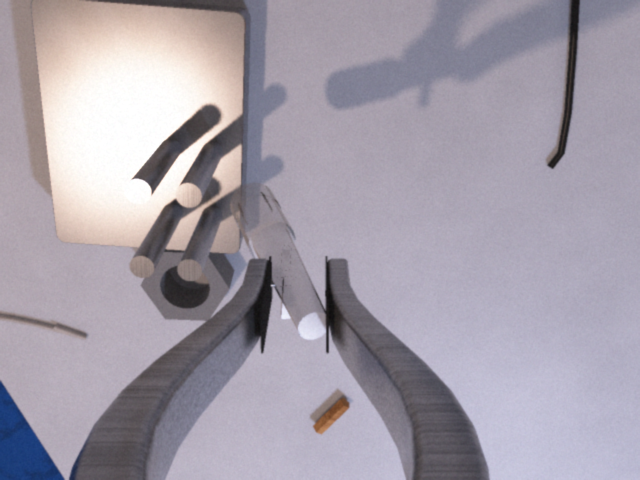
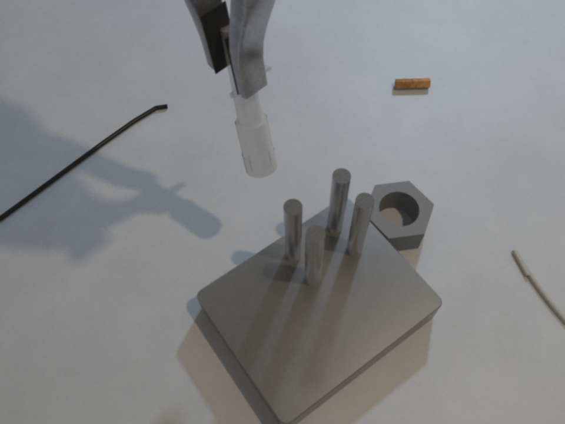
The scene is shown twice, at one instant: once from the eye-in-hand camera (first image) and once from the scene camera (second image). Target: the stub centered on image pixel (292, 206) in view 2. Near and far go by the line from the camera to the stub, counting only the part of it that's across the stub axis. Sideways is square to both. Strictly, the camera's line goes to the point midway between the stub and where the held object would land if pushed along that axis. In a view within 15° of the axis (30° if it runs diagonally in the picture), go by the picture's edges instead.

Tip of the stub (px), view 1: (188, 195)
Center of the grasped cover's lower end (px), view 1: (252, 203)
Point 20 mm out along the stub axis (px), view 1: (177, 216)
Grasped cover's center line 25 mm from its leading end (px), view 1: (269, 236)
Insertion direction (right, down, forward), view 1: [0.00, -0.42, 0.91]
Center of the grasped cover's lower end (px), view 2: (261, 167)
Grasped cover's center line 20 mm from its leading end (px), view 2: (254, 135)
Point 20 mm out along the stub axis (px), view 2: (292, 185)
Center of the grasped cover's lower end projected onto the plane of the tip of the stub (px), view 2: (262, 176)
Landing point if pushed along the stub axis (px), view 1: (254, 195)
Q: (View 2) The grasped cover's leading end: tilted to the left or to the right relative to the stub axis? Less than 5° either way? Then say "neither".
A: Right
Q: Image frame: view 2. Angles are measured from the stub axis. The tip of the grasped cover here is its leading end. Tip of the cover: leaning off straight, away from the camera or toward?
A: Toward
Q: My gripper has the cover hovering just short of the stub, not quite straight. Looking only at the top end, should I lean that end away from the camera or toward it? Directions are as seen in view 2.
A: Toward the camera.
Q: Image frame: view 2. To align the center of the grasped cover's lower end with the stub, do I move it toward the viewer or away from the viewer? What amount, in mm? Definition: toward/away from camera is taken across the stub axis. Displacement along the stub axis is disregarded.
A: 19 mm toward
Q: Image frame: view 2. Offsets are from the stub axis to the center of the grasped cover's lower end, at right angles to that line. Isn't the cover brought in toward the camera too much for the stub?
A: No
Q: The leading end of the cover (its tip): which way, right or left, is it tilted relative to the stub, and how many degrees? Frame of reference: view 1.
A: Left, 18.6°
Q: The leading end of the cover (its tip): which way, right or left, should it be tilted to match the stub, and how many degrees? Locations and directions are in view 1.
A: Right, 18.6°
